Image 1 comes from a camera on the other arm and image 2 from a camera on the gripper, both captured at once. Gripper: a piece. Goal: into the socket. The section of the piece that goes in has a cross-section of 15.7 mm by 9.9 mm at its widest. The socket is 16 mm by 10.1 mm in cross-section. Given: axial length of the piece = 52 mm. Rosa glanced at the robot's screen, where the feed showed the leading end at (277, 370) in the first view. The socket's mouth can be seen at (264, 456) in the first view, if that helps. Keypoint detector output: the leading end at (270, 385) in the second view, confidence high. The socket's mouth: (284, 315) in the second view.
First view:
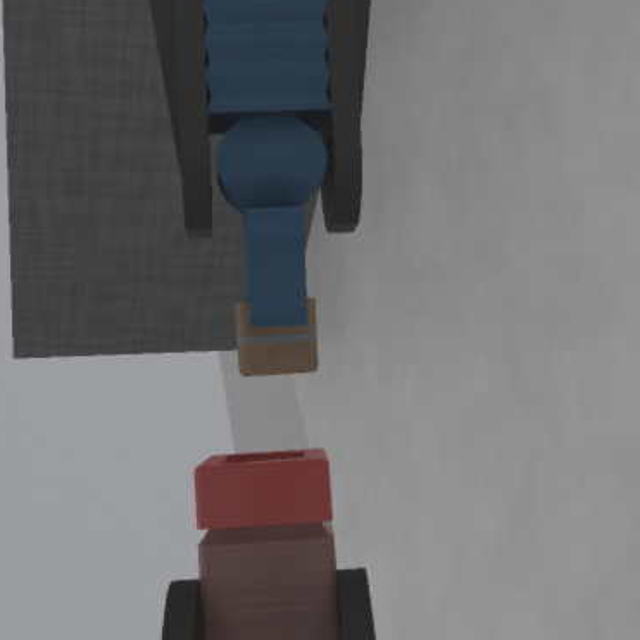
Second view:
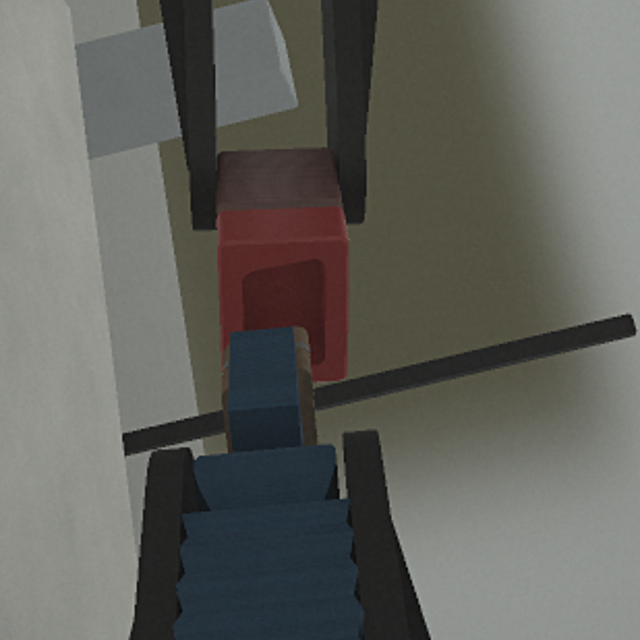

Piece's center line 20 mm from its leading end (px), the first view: (270, 216)
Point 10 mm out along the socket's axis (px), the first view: (259, 377)
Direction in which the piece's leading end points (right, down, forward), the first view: [0.04, 1.00, -0.04]
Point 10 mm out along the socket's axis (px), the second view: (288, 367)
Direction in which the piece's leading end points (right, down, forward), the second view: [-0.05, -0.33, 0.94]
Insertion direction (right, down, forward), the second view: [-0.07, -0.42, 0.91]
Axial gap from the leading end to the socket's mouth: 11 mm
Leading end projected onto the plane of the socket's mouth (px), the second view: (266, 327)
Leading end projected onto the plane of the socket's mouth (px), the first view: (282, 454)
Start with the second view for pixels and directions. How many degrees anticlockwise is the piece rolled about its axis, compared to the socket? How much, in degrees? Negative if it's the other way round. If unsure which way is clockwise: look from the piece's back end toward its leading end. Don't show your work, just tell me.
4
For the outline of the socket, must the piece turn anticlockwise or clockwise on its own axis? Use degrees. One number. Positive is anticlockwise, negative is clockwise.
-4
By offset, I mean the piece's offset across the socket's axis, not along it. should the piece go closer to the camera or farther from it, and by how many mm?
closer to the camera, 2 mm
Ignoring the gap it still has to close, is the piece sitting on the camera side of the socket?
No
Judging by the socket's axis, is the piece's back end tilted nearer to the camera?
Yes
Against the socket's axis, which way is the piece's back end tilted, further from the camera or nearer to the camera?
Nearer
